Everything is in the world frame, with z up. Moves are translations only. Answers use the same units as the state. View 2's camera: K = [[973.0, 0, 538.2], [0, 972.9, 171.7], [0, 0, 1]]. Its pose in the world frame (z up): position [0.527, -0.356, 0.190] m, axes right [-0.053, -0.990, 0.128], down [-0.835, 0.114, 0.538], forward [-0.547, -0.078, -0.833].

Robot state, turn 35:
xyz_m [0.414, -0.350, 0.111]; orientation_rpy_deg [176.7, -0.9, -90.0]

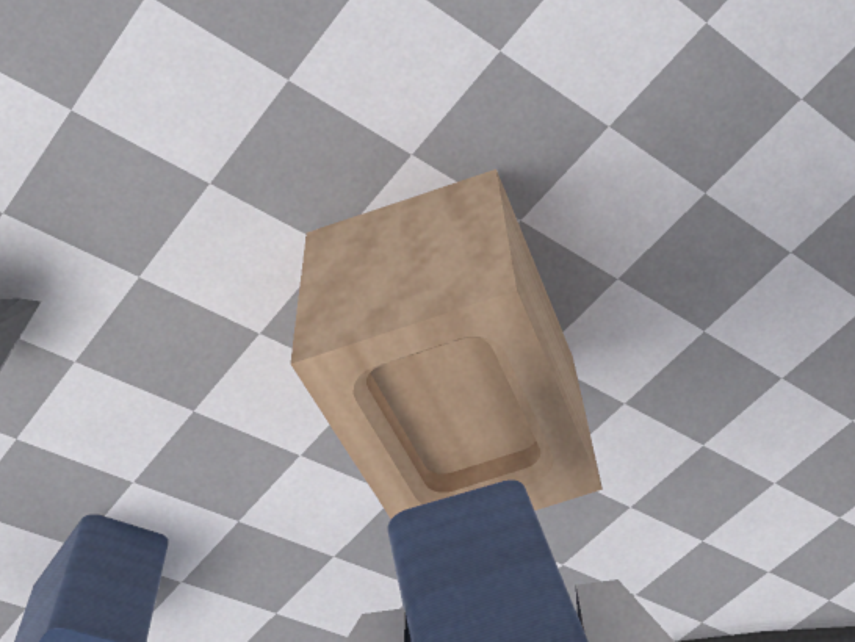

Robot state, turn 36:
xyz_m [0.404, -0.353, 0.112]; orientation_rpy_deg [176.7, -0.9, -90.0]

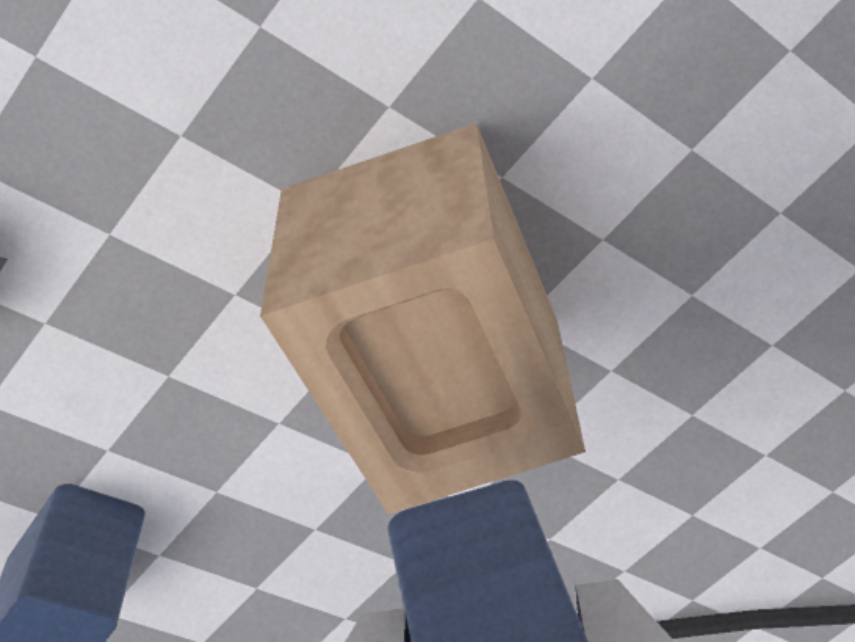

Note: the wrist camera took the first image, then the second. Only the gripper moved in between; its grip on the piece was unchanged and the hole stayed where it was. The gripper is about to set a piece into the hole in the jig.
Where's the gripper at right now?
[0.404, -0.353, 0.112]
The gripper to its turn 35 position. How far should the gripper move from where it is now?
[0.010, 0.003, -0.001]
